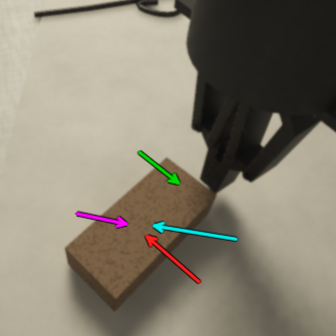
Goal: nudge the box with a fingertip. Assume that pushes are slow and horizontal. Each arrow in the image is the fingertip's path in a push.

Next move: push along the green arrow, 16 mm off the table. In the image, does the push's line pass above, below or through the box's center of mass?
Above it

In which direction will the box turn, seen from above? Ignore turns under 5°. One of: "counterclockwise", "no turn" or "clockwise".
clockwise
